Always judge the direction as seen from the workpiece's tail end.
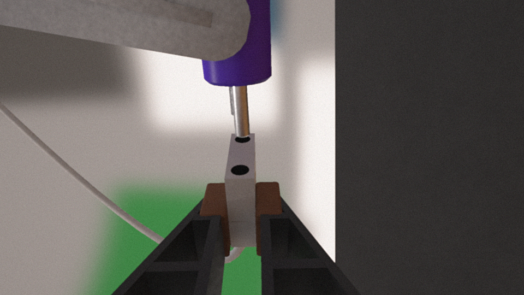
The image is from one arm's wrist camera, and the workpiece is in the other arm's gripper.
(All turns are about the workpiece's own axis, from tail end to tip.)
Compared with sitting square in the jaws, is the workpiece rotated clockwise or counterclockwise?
Counterclockwise
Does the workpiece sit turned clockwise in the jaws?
No
